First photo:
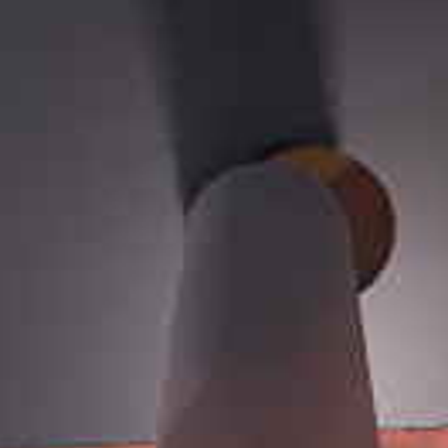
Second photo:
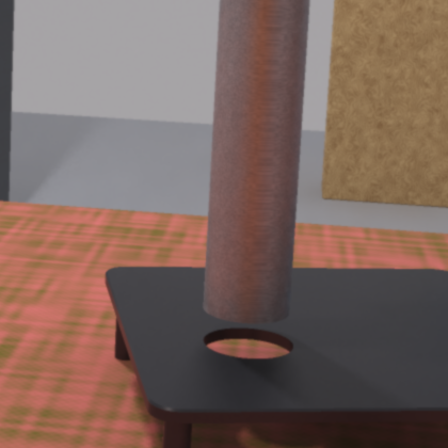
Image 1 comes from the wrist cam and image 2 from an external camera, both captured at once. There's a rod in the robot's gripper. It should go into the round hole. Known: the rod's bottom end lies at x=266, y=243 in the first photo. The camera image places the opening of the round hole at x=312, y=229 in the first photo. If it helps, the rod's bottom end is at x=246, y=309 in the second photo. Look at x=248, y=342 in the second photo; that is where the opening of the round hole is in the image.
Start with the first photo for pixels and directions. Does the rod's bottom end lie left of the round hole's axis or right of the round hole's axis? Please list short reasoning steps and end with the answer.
Tip at x=266, y=243, round hole at x=312, y=229
Gap along the axis ≈ 5.2 mm
Pushed straight in, it lands at x=266, y=229
Its miss has a component of 45.4 px left
Scale that way ≈ 9.37 px/mm
Offset = 45.4 / 9.37 = 4.8 mm
=> Left
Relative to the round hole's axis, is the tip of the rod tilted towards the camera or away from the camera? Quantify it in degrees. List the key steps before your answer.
If it were straight, the rod would be seen about 17° from end-on
It's seen about 17° from end-on
Its back end leans 17 - 17 = 0°
=> 0°
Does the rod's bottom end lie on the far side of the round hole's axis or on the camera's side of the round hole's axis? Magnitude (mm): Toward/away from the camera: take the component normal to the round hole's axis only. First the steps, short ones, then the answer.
The first photo: tip at x=266, y=243, round hole at x=312, y=229
The second photo: tip at x=246, y=309, round hole at x=248, y=342
Let g be the gap along the axis, d the offset away from the first photo's camera, and s the offset to the right in the first photo
s ≈ -4.8 mm
In the first photo it looks 1.0 mm out along the axis: 0.29 g + 0.96 d + 0.04 s = 1.0
In the second photo it looks 6.5 mm out along the axis: 0.94 g - 0.07 d - 0.32 s = 6.5
Solving: g = 5.3 mm, d = -0.3 mm
=> Camera's side, 0.3 mm
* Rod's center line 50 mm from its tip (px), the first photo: x=267, y=430
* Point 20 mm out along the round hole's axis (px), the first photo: x=316, y=289
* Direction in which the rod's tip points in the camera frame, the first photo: [0.00, -0.35, 0.94]
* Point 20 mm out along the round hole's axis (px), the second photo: x=254, y=244
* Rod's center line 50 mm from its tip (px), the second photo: x=260, y=62
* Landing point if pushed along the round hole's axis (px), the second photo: x=244, y=334
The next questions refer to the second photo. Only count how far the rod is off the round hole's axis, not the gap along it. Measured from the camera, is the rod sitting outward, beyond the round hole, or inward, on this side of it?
Outward
